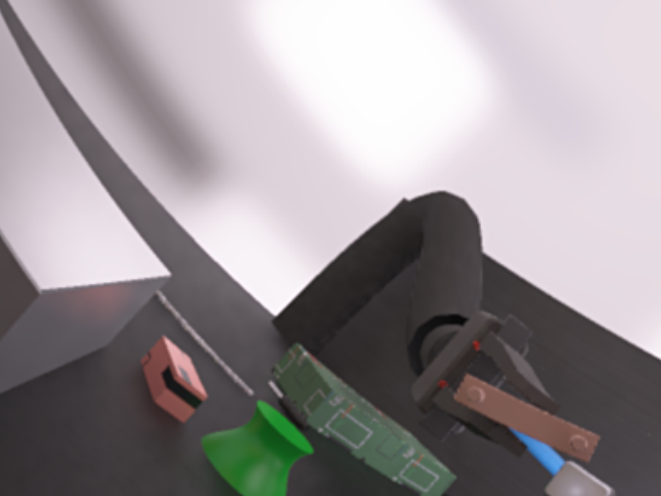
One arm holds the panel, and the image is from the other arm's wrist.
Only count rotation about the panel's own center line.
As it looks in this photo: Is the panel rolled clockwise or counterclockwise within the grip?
Counterclockwise
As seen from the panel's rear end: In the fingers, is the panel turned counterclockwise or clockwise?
Clockwise
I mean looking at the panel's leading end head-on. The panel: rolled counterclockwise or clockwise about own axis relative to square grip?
Counterclockwise
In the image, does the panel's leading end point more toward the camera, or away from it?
Toward
